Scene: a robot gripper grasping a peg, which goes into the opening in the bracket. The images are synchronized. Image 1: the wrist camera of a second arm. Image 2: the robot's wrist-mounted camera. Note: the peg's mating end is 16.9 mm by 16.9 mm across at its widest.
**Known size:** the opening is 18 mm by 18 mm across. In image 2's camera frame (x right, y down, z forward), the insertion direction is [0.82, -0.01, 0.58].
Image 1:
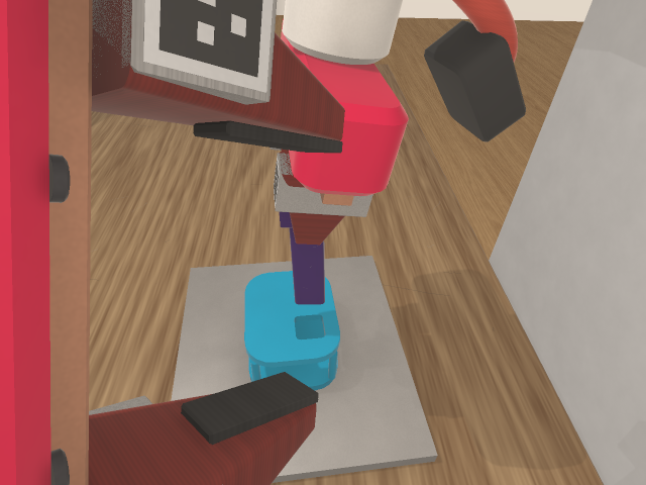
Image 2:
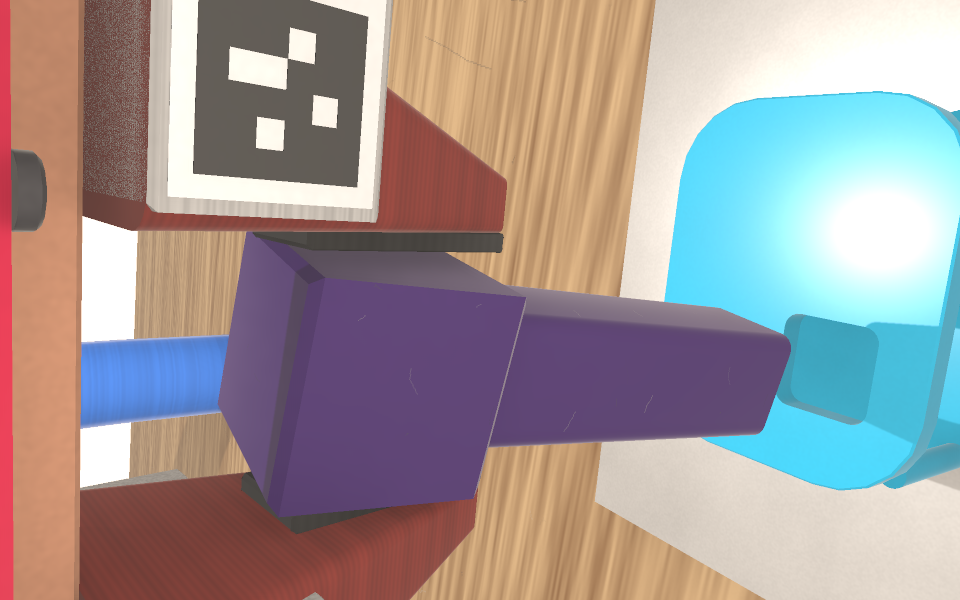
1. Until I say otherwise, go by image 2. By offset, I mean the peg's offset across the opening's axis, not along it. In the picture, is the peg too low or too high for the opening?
It's too high in the picture.
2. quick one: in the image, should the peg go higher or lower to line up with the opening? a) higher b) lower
b
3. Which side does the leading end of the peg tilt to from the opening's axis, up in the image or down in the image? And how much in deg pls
down, 5.1°
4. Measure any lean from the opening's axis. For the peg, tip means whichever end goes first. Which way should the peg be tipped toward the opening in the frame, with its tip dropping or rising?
rising
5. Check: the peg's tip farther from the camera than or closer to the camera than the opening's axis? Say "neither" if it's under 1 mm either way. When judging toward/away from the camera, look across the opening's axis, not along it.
neither
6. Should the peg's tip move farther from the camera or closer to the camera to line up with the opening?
farther
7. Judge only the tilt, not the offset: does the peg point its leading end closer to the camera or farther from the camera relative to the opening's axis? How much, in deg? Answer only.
closer, 0.5°
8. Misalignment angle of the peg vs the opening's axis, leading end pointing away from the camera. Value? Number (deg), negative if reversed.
-0.5
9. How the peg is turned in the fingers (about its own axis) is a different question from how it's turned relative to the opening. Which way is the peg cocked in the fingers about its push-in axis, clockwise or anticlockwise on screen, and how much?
clockwise, 8.3°
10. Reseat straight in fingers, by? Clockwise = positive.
-8.3°
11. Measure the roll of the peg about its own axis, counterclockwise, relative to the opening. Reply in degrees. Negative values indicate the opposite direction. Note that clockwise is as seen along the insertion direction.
-8.4
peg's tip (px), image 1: [310, 293]
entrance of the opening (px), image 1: [309, 326]
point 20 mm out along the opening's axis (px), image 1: [310, 305]
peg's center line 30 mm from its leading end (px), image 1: [308, 252]
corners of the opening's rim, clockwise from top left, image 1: [293, 316], [322, 314], [326, 337], [296, 340]
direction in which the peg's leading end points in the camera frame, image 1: [0.02, 0.80, 0.60]
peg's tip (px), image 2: [733, 369]
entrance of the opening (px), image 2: [823, 367]
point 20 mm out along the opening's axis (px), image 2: [759, 375]
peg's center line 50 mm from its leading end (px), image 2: [477, 360]
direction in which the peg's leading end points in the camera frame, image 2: [0.83, 0.07, 0.55]
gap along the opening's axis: 27.9 mm
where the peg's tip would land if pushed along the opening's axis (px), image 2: [826, 359]
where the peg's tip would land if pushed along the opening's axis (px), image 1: [309, 324]
